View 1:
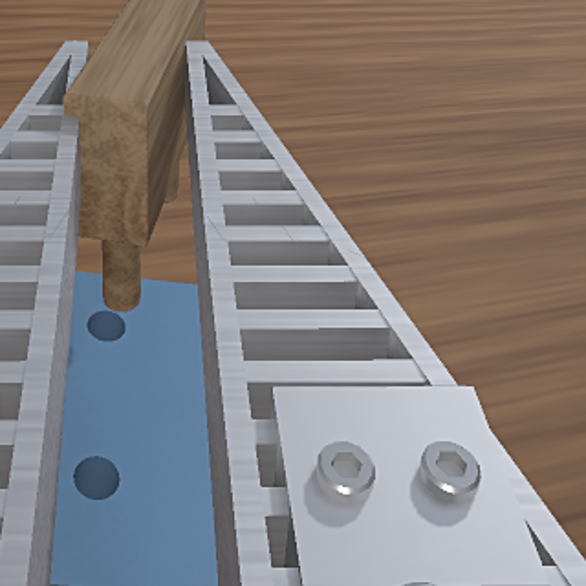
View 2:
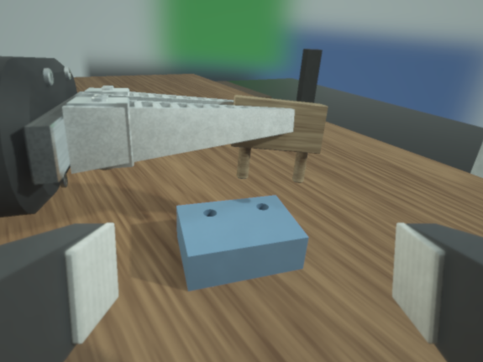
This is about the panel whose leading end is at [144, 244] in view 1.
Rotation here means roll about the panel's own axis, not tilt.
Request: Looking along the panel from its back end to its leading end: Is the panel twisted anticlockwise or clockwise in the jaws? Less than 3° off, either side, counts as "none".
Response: Clockwise
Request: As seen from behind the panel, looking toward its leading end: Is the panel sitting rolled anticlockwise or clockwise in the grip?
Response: Clockwise
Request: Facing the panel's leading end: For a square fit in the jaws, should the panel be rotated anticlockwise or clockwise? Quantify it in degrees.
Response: Clockwise, 14°
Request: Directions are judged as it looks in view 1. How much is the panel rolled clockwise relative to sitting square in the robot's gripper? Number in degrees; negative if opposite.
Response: 14
